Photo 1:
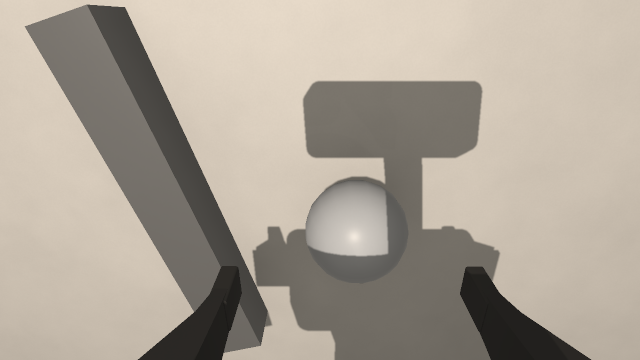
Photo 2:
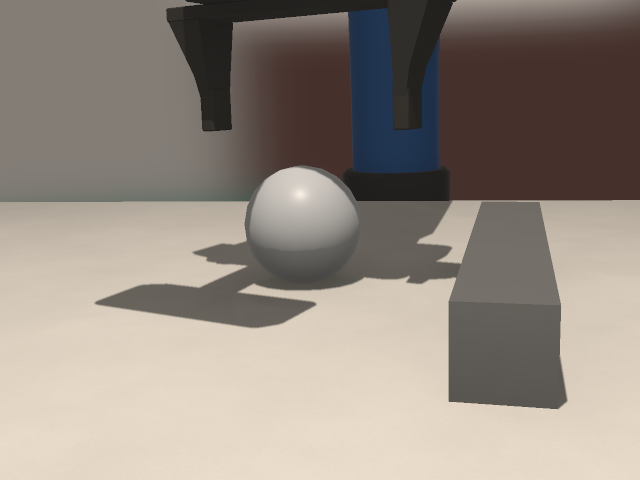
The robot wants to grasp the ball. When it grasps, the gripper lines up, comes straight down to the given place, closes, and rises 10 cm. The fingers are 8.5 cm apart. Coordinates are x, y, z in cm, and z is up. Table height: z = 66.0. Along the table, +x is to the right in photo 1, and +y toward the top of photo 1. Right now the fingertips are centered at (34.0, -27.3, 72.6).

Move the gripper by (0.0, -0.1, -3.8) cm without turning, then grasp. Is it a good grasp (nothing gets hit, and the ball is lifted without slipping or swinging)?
Yes

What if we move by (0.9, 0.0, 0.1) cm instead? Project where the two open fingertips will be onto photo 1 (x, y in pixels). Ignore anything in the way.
(263, 281) and (486, 282)

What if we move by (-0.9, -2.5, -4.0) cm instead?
(245, 263) and (408, 264)

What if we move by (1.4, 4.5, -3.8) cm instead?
(282, 136) and (481, 136)

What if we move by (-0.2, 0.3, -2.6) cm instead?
(248, 233) and (437, 233)

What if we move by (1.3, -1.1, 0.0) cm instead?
(276, 301) and (490, 302)

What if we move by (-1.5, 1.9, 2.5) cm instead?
(163, 289) and (453, 289)
